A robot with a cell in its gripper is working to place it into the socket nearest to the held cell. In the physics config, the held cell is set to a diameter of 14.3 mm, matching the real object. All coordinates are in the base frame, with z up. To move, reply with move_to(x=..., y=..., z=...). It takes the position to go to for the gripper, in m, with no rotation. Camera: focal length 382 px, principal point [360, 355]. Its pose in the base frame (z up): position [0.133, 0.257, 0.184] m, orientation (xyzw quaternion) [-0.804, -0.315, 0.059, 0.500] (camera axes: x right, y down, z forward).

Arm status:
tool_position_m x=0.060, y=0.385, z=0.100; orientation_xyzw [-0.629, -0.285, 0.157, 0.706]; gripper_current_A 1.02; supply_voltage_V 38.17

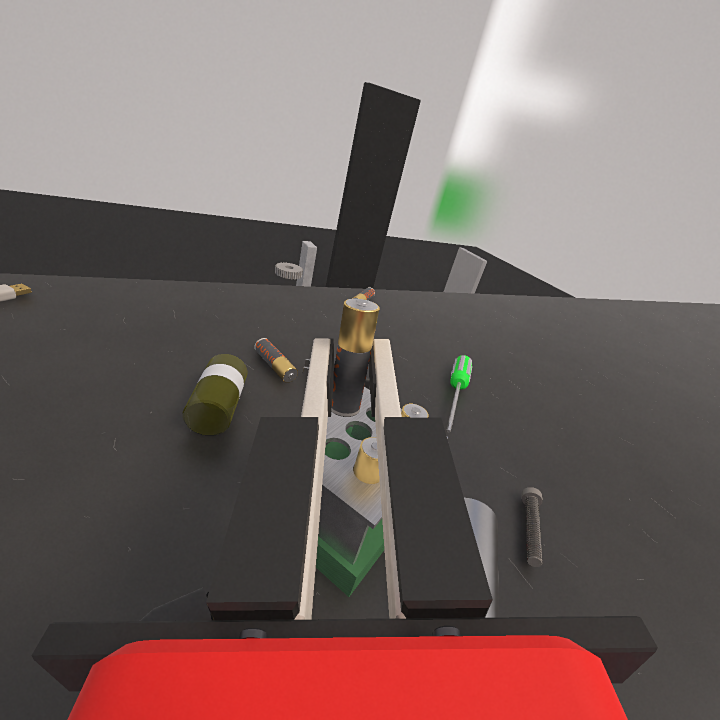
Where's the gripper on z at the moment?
0.100
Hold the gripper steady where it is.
move_to(x=0.060, y=0.385, z=0.100)
